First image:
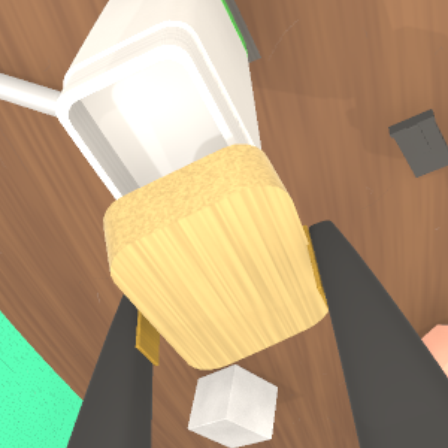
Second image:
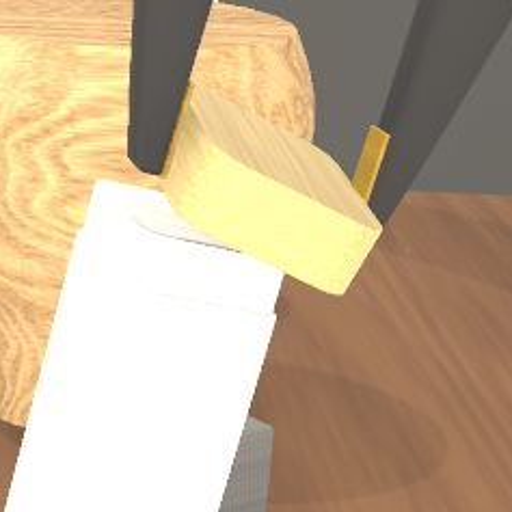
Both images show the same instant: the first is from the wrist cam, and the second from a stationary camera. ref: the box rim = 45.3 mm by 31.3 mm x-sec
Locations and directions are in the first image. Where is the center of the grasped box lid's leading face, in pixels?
[216, 249]
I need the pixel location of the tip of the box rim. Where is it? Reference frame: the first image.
[163, 156]
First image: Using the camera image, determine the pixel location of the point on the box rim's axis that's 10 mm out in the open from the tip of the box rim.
[159, 184]
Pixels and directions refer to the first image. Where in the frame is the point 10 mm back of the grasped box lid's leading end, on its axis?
[228, 280]
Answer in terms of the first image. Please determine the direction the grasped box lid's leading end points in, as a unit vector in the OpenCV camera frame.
[-0.28, -0.59, 0.75]
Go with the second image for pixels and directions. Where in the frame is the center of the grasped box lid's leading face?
[239, 215]
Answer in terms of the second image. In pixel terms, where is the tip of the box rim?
[188, 219]
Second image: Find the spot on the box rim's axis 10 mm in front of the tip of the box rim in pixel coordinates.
[202, 171]
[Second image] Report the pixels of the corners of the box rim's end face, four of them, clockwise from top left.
[91, 176], [228, 207], [294, 264], [144, 232]
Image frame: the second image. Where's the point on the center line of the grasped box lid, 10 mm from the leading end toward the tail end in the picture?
[265, 169]
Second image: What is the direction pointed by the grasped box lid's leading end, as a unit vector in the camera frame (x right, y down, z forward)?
[-0.48, 0.80, 0.36]
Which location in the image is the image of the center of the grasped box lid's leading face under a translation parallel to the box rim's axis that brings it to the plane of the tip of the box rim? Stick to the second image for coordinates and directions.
[228, 251]
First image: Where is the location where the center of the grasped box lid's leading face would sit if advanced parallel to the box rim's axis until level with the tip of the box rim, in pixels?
[216, 227]
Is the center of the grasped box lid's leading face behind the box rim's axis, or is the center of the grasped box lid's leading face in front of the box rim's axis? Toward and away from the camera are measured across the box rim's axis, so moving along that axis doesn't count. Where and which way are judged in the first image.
behind
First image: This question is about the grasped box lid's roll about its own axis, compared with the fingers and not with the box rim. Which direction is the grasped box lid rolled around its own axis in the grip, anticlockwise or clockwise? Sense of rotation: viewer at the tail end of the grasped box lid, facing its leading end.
clockwise
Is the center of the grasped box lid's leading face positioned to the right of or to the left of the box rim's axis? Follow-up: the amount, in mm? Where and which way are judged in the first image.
right, 13 mm
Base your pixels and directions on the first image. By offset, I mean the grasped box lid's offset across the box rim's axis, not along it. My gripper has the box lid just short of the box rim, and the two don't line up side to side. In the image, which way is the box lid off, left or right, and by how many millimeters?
Right, 13 mm
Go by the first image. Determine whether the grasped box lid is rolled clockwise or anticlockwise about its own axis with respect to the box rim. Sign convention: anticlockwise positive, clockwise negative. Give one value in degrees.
-4
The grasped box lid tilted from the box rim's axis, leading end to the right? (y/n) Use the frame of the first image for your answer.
no
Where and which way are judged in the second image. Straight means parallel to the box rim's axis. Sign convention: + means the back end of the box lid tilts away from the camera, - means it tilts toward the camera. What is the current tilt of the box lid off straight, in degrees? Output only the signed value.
-3
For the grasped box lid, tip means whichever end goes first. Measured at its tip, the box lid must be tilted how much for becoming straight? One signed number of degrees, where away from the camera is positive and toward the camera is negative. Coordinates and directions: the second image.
-3°
